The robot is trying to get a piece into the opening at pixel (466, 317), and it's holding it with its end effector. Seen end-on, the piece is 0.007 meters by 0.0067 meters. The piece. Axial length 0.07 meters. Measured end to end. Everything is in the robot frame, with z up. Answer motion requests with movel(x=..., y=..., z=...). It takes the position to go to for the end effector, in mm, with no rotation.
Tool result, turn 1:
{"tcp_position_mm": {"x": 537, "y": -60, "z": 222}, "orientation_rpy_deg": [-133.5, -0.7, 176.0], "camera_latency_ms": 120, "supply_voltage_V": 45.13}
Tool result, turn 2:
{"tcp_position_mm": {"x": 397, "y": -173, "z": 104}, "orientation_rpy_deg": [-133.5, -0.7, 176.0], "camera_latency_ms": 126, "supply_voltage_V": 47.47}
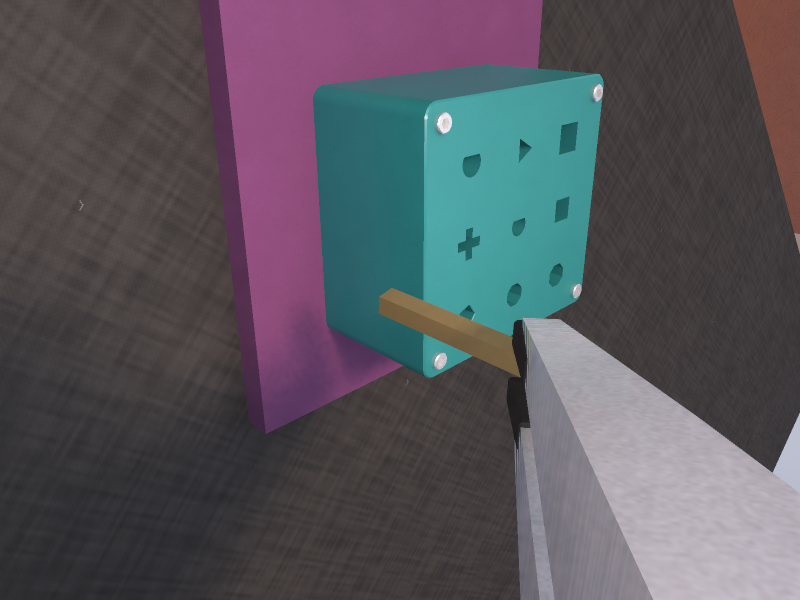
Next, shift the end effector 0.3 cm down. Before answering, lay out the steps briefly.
Now at {"x": 397, "y": -173, "z": 104}
Move by {"x": 0, "y": 0, "z": -3}
x: 397 + 0 = 397
y: -173 + 0 = -173
z: 104 - 3 = 101
So: movel(x=397, y=-173, z=101)
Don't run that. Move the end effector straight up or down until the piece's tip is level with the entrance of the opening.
movel(x=397, y=-173, z=97)
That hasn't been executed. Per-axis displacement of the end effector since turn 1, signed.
{"x": -140, "y": -113, "z": -118}
